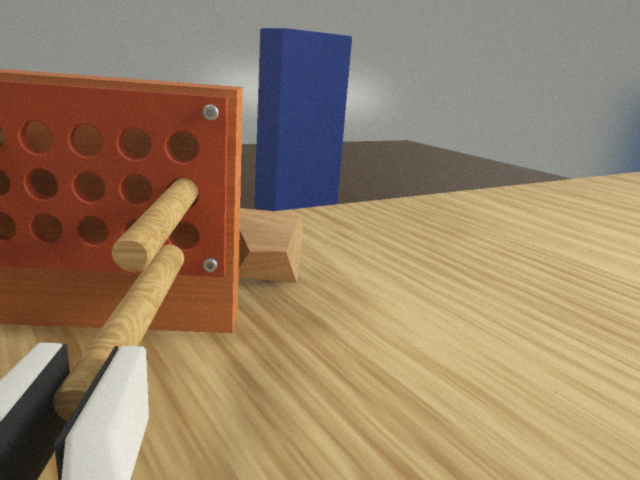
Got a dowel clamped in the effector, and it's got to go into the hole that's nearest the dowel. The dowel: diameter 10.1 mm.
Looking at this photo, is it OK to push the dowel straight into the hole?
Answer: No. Shift the dowel 1.3 mm right and 1.9 mm toward the top of the picture. Then slide it straight in.
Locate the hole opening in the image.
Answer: (183, 236)
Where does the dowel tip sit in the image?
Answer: (170, 257)
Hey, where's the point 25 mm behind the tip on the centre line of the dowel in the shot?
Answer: (152, 285)
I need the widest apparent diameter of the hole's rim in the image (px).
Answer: 31
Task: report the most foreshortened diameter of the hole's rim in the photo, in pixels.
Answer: 28
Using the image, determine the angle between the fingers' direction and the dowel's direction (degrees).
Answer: 0
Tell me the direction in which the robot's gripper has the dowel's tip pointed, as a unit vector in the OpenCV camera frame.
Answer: [-0.05, -0.33, 0.94]
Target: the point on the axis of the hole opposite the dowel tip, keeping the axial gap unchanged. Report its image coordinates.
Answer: (173, 252)
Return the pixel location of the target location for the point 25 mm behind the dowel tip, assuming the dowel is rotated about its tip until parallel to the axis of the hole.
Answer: (152, 285)
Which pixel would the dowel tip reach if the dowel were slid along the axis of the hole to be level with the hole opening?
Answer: (180, 240)
